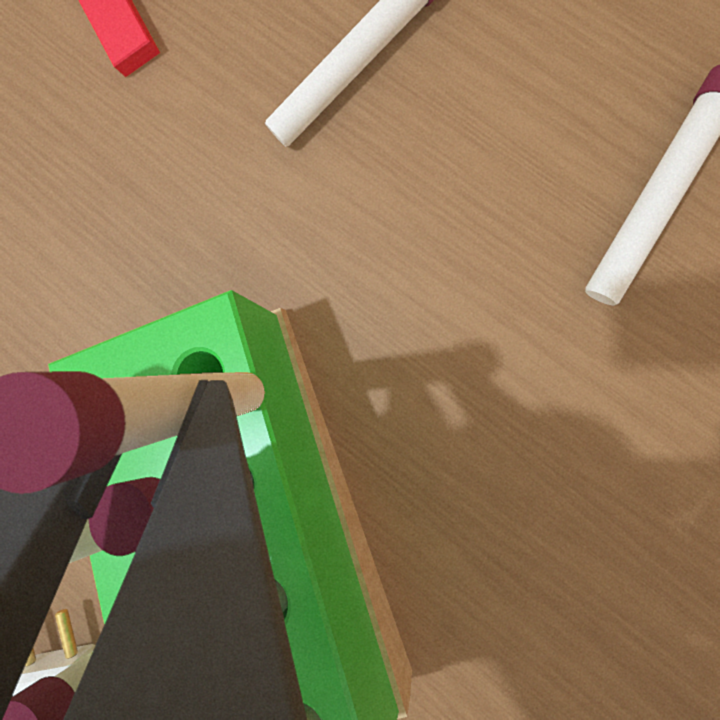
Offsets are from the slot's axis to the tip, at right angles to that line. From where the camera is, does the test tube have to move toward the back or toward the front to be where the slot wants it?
back
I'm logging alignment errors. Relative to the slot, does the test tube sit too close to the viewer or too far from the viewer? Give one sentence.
It sits too close to the viewer.
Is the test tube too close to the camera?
Yes.
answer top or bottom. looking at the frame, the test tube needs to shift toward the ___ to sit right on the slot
top
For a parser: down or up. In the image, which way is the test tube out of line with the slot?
down
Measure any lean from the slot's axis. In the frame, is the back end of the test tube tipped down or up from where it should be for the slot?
down
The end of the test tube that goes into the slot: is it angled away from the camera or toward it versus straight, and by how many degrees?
Away from the camera, 8°
